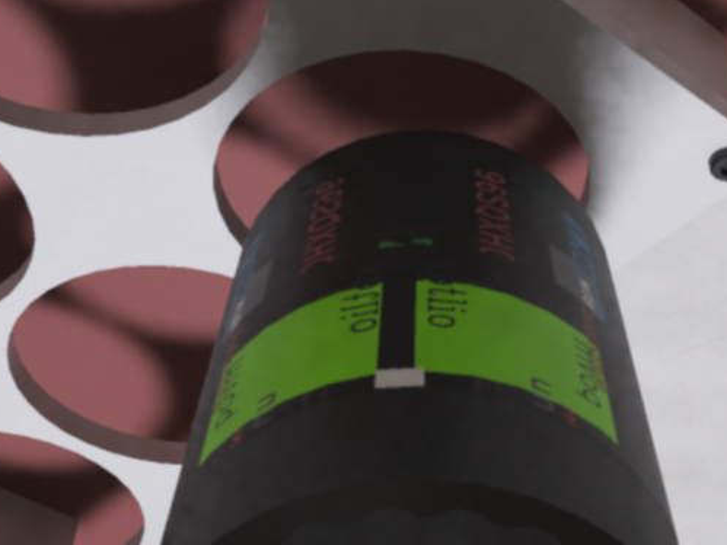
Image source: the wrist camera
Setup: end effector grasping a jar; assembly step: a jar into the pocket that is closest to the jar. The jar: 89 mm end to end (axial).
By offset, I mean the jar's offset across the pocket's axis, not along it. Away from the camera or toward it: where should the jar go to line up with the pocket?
Toward it

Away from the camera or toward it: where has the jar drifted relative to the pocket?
Away from it

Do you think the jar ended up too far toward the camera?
No

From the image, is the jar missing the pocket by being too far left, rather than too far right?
No

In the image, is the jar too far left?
No

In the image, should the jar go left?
Yes

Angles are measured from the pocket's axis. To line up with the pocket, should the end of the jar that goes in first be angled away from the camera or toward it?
toward

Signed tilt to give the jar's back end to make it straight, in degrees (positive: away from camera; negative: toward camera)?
+21°

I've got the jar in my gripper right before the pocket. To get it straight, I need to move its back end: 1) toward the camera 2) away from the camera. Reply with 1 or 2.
2
